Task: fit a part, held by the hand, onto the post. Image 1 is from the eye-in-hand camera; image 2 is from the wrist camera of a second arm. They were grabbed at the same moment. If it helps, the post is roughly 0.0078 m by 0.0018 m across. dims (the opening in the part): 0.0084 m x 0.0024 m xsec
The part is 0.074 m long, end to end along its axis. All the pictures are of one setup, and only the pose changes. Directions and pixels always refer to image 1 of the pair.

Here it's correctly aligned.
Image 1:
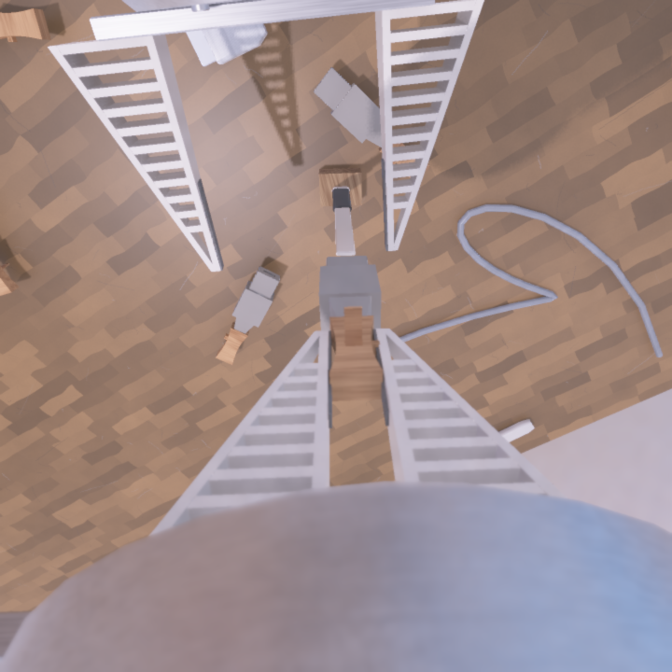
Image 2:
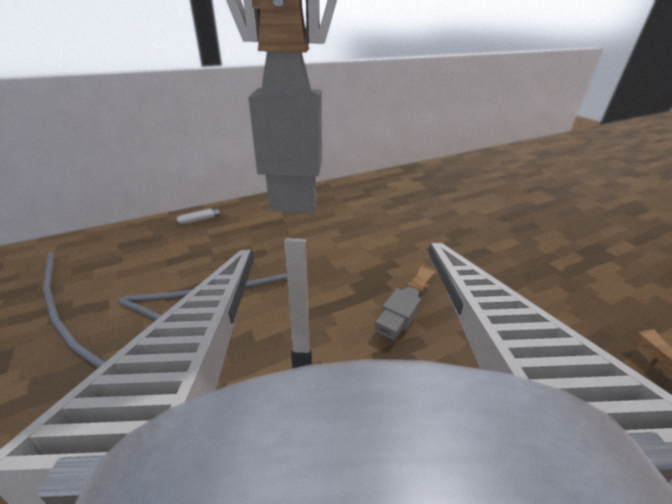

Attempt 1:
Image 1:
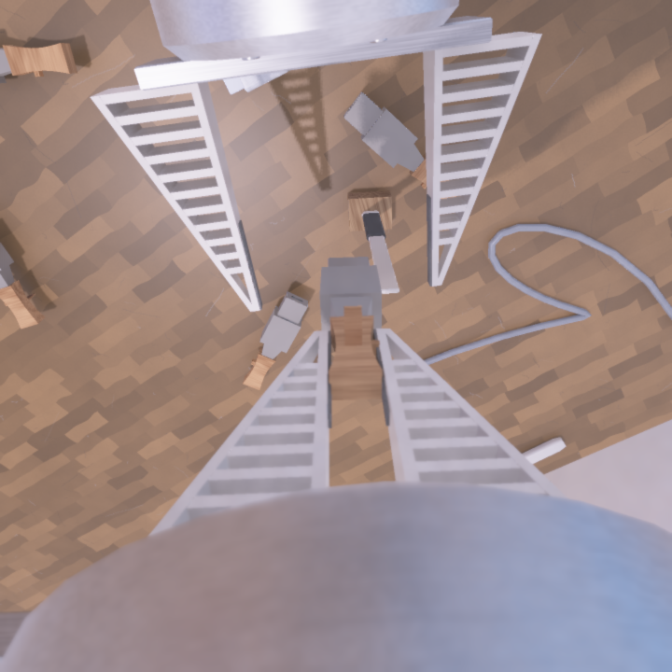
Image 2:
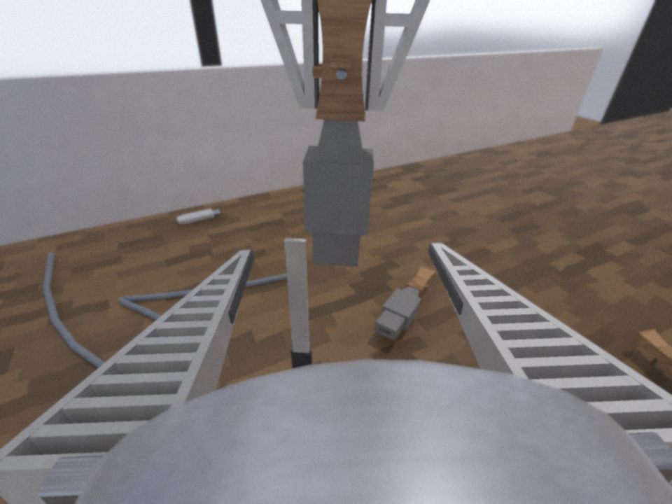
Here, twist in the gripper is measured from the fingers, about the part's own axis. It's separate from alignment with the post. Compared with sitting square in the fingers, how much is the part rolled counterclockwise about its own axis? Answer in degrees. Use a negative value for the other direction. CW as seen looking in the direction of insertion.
0.0

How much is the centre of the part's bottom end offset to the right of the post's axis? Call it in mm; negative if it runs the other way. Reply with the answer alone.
-13.9
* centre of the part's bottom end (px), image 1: [348, 268]
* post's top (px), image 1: [389, 291]
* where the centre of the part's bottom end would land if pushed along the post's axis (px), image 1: [348, 268]
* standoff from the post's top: 0.2 mm
